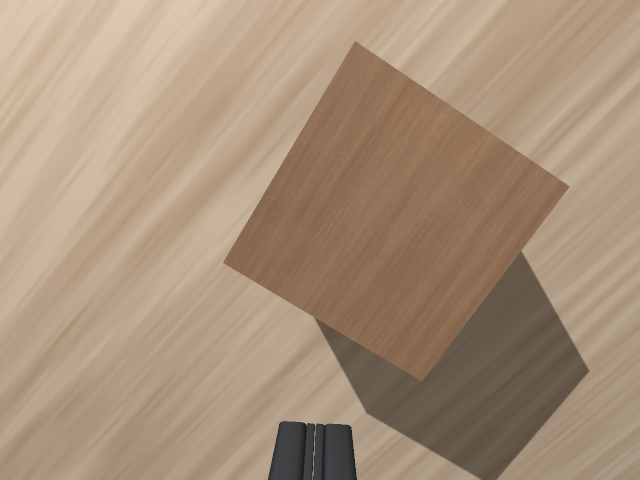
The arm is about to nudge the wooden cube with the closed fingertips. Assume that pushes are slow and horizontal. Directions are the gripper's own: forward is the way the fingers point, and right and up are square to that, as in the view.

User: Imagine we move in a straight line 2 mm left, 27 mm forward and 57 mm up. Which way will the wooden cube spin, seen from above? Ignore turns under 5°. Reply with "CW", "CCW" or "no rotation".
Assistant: CW

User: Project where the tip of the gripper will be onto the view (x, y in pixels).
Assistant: (318, 213)
